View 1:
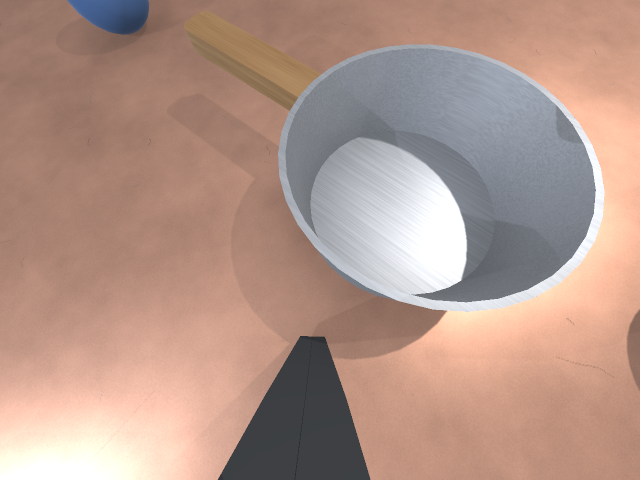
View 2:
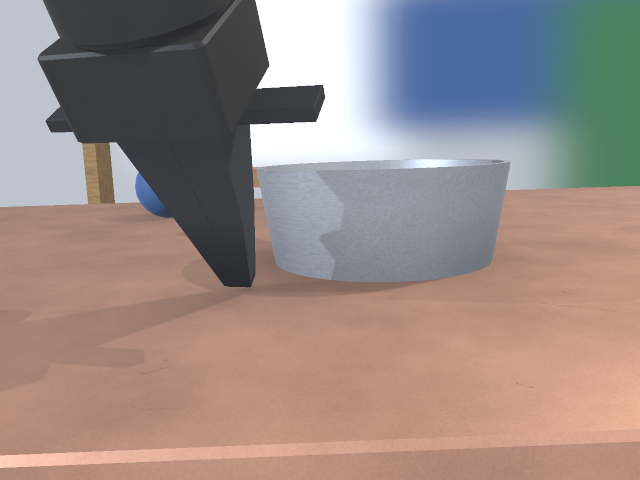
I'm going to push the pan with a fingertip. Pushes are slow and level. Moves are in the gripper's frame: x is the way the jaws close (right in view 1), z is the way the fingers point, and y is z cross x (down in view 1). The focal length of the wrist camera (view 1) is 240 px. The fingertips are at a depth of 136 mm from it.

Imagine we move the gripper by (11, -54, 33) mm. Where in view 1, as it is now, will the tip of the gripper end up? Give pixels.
(331, 237)

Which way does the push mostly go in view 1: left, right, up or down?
up

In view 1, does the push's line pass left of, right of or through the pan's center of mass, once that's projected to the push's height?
Left of it

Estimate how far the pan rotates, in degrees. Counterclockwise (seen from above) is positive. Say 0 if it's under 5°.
-9
